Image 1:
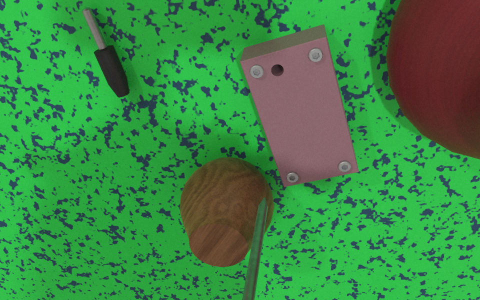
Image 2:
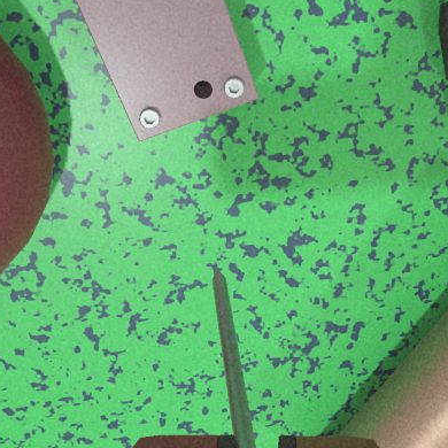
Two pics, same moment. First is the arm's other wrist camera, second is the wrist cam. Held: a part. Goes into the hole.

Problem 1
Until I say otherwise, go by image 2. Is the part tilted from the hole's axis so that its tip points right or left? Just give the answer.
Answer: left
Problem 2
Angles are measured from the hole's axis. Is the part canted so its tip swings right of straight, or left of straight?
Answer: Left
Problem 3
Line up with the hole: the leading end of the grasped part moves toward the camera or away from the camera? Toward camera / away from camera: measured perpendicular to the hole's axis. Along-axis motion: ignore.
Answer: toward
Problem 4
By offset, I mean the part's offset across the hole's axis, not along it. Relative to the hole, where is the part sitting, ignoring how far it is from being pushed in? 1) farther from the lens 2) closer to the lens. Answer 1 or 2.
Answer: 1
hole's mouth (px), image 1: [277, 70]
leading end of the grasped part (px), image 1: [264, 198]
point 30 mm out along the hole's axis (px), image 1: [274, 103]
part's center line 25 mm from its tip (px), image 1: [250, 287]
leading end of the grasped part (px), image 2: [217, 269]
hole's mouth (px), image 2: [203, 89]
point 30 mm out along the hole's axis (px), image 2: [206, 123]
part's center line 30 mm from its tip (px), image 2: [240, 416]
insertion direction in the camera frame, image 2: [-0.11, -0.37, 0.92]
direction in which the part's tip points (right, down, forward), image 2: [-0.15, -0.38, 0.91]
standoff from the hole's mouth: 0.0867 m
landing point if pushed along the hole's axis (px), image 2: [203, 105]
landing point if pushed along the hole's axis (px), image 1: [278, 59]
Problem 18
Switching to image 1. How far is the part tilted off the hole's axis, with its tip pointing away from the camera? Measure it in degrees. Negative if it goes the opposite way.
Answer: 0
